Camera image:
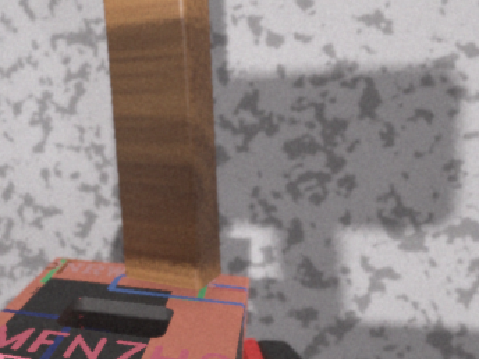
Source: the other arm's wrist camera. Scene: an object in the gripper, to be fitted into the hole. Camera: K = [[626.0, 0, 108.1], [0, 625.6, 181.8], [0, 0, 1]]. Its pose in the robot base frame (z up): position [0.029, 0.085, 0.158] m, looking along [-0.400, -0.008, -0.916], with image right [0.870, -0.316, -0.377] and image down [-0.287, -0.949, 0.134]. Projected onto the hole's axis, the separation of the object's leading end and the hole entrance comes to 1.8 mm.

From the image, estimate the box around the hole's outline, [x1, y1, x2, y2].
[52, 295, 176, 339]
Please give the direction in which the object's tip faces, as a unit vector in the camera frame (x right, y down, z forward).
[0.08, 0.97, 0.22]
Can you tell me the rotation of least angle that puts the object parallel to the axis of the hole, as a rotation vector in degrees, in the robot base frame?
[-1, 1, -5]
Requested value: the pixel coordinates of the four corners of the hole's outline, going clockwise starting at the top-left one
(75, 295), (176, 308), (163, 339), (52, 325)
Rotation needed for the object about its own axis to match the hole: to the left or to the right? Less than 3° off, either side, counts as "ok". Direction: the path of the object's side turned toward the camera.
right
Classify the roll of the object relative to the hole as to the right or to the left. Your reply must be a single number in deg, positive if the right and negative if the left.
-19
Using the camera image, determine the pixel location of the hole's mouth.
(116, 316)
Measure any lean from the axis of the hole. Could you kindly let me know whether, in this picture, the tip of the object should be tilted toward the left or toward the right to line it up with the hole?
The tip should be tilted toward the left.
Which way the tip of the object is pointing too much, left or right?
It points too much to the right.
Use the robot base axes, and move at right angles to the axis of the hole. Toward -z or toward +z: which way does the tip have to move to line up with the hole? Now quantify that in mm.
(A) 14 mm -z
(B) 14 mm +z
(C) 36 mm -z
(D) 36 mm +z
B
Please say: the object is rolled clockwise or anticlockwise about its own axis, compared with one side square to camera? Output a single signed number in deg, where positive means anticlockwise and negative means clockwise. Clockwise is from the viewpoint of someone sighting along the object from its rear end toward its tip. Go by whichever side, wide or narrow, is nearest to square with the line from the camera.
-31
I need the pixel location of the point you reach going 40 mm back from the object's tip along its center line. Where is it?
(156, 19)
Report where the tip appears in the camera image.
(173, 274)
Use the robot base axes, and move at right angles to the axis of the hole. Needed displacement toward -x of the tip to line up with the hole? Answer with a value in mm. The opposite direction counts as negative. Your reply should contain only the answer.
+5
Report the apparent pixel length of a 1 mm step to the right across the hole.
6.9
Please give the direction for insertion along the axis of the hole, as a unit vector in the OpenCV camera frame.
[0.00, 0.97, 0.24]
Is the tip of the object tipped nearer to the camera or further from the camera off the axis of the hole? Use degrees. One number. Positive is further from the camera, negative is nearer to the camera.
-1
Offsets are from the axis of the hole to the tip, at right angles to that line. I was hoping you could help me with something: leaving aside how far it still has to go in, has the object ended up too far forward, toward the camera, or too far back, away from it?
back
